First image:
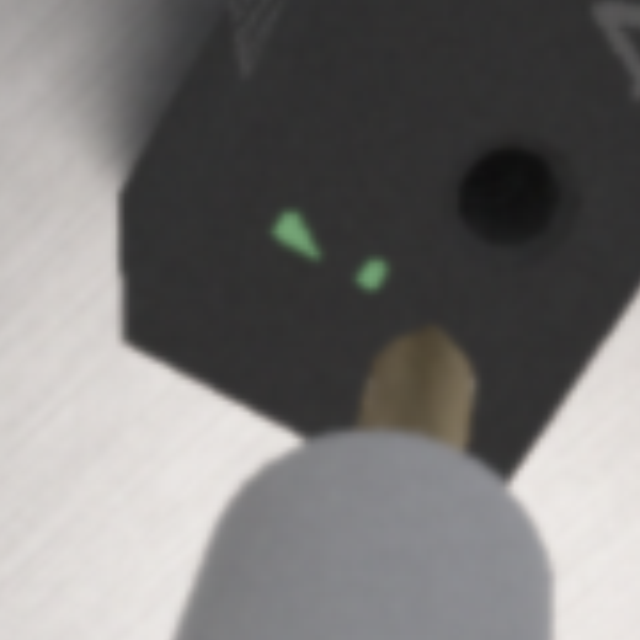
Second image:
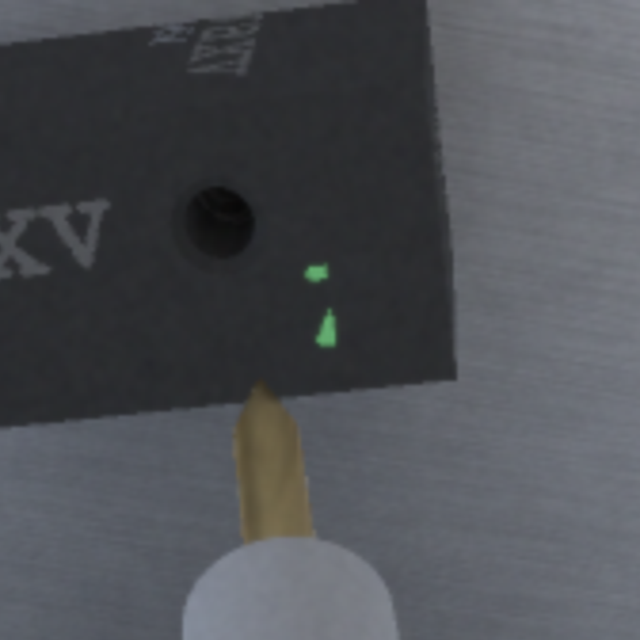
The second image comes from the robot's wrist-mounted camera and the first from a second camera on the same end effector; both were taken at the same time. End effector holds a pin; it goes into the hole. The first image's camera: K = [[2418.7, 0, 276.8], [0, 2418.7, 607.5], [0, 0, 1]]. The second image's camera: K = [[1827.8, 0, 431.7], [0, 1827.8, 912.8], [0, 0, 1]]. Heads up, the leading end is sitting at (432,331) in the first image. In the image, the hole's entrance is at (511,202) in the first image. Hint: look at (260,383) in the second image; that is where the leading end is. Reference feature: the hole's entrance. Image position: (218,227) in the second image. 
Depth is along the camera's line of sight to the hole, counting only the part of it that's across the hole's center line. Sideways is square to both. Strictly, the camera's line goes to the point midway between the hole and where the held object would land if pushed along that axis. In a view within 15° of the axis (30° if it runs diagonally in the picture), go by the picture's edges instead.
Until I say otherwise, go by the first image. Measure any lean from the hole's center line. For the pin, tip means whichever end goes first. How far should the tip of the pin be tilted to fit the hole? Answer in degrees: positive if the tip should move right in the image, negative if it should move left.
-10°
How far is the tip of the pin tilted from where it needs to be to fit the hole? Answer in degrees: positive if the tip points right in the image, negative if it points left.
+10°
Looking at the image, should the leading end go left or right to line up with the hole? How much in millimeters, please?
7 mm right
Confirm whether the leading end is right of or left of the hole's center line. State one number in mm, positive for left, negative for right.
7
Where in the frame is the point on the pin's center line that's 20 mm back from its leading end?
(398,493)
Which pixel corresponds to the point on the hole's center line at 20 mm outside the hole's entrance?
(572,316)
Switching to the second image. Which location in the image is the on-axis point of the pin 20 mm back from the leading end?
(278,537)
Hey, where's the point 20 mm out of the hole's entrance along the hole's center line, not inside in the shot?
(193,314)
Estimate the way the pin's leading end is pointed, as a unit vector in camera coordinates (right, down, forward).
[-0.13, -0.72, 0.68]
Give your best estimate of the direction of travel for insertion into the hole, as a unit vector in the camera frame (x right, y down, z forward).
[0.00, -0.62, 0.78]
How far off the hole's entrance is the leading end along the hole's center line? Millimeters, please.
20 mm
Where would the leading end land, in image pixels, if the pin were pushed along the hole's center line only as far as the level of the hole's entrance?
(277,290)
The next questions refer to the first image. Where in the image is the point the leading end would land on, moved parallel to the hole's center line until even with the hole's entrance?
(389,213)
